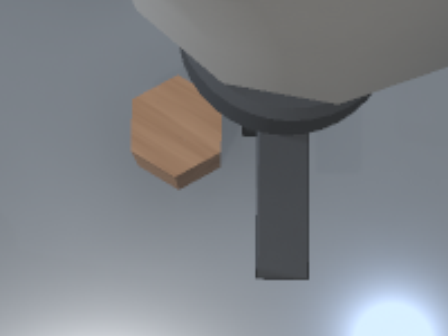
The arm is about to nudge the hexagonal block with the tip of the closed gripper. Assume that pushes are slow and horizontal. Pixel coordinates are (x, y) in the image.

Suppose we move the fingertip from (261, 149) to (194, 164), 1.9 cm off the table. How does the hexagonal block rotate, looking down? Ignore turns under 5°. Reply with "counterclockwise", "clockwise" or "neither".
clockwise
